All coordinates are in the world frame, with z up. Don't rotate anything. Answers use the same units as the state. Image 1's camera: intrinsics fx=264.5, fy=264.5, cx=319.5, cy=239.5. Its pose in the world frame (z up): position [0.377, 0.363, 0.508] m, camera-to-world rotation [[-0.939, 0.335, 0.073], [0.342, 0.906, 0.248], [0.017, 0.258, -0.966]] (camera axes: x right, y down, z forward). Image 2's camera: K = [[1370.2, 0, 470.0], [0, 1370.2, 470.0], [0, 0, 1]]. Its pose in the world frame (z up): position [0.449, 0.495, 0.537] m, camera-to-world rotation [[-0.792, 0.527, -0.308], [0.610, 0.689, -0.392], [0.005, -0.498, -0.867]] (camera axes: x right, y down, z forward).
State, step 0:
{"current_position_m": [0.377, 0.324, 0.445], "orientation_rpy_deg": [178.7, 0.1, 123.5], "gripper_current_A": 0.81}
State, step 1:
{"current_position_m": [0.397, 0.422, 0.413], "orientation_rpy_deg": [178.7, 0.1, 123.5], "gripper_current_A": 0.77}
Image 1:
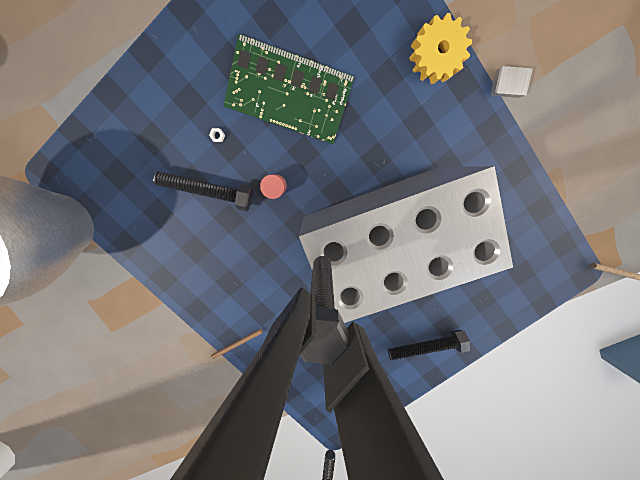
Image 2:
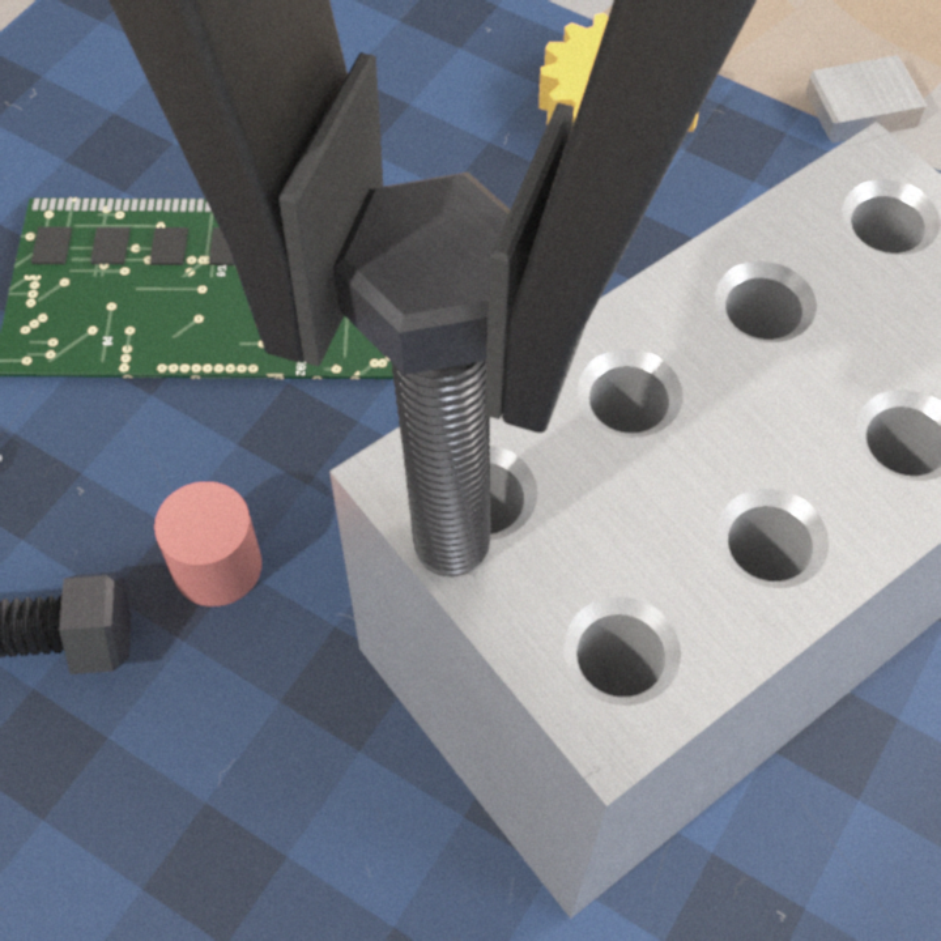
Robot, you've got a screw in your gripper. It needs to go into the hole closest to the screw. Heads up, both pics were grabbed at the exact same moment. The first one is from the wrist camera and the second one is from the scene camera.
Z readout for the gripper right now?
0.413

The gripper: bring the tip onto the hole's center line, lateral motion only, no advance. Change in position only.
[-0.009, -0.004, 0.000]

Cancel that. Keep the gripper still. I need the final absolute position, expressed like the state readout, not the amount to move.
[0.397, 0.422, 0.413]
